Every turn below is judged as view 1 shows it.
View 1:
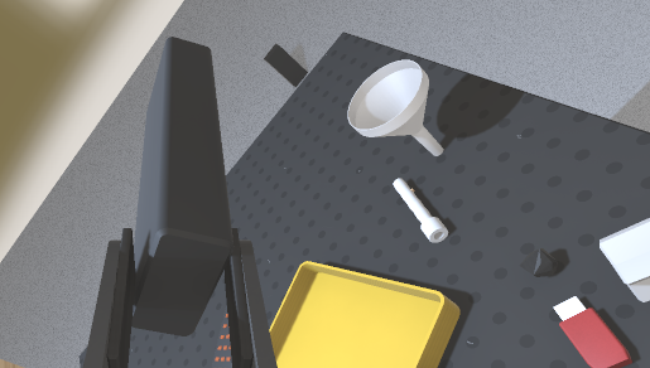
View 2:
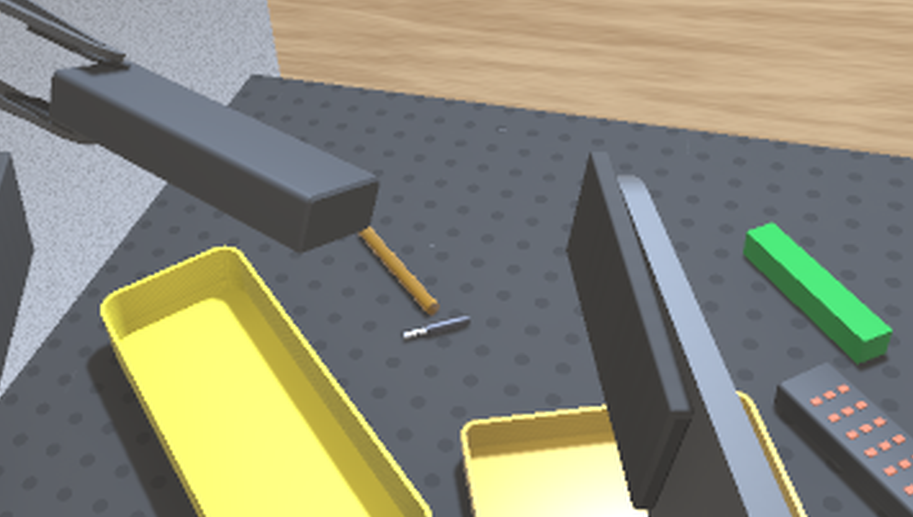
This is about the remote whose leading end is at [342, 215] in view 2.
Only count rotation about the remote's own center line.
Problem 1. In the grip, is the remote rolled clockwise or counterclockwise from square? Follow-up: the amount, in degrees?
16° clockwise
